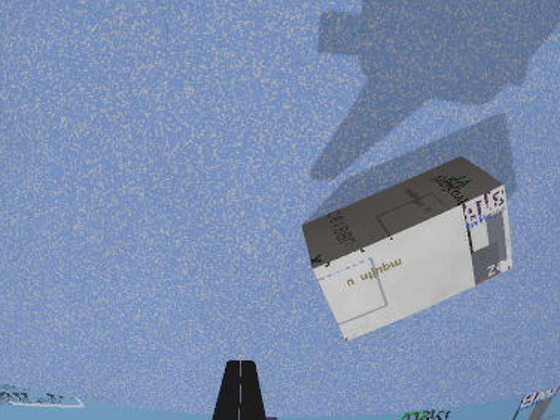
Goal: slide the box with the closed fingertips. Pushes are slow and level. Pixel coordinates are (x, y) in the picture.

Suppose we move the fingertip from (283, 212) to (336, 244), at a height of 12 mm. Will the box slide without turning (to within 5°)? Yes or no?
No
